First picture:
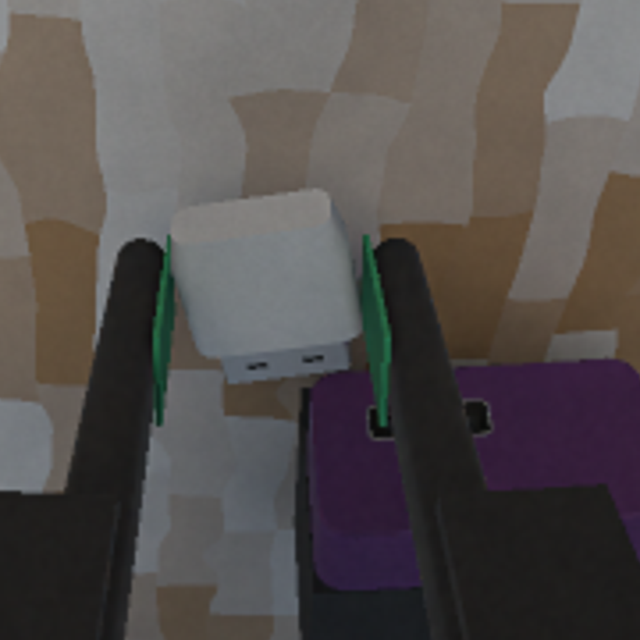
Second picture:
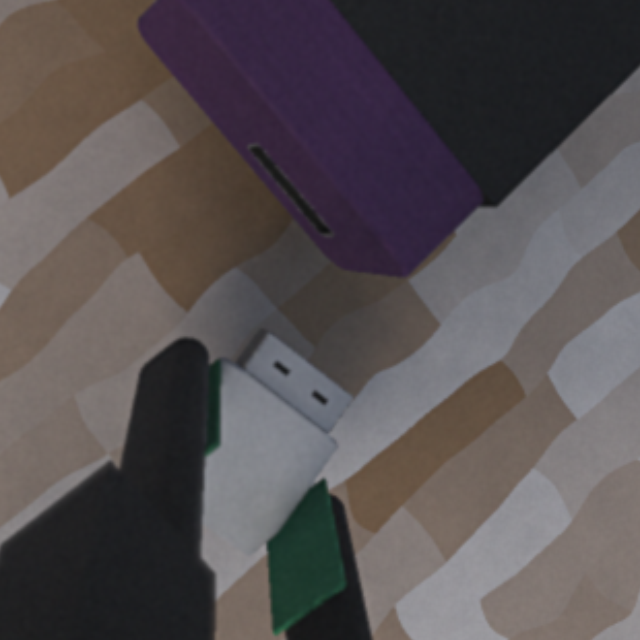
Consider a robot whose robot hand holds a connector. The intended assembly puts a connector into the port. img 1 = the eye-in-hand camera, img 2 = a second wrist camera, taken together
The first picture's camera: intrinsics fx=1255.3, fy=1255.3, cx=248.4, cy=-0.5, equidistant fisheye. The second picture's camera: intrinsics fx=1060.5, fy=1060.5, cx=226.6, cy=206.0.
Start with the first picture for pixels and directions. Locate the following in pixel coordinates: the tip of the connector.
(288, 363)

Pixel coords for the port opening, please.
(429, 420)

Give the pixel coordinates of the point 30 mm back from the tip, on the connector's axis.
(253, 227)

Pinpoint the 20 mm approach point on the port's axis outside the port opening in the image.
(442, 344)

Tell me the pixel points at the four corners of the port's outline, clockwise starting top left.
(368, 407), (485, 401), (491, 432), (371, 438)

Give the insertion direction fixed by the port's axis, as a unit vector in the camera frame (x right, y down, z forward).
[0.00, 0.83, 0.56]

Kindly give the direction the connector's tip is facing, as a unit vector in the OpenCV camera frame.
[0.19, 0.83, 0.53]

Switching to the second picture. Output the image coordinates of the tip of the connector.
(307, 362)

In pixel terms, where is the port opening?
(290, 190)

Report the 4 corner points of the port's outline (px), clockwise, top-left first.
(248, 147), (259, 145), (334, 234), (320, 233)

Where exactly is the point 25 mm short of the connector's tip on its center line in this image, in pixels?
(221, 481)

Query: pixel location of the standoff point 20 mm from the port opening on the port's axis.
(207, 268)

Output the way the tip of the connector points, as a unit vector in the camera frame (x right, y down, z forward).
[0.60, -0.79, 0.14]

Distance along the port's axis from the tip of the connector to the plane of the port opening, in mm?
17.6 mm

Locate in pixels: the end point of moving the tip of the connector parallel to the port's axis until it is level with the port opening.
(378, 293)

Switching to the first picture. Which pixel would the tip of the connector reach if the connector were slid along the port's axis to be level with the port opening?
(286, 428)

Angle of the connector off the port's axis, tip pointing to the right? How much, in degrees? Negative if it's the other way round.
+11

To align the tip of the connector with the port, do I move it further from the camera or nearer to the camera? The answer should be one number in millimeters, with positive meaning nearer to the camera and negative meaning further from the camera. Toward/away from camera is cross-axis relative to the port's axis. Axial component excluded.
-4.7

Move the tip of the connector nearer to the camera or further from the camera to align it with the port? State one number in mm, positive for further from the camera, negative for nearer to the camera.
+4.7

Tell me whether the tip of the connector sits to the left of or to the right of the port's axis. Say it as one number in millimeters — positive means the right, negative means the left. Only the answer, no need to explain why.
-23.7
